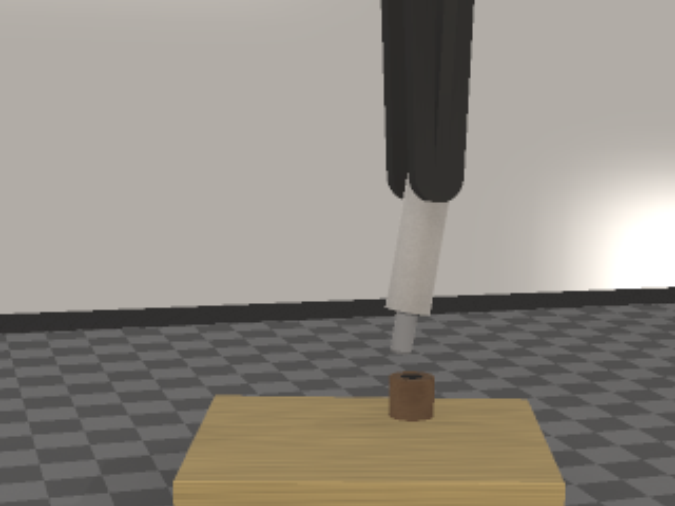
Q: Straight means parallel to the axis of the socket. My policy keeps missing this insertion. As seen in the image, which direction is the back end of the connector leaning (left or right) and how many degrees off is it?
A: Right, 9 degrees
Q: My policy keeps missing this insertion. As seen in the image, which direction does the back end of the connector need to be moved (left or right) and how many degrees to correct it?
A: Left, 9 degrees
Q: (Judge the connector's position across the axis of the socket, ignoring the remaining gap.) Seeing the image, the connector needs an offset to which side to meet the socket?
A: The right
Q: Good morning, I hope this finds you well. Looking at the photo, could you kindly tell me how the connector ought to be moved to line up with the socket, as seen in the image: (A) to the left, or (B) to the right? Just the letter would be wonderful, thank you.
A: B
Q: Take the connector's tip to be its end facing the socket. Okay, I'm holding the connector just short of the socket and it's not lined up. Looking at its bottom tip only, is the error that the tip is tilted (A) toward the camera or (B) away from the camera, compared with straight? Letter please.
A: A
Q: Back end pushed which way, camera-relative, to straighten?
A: Toward the camera.
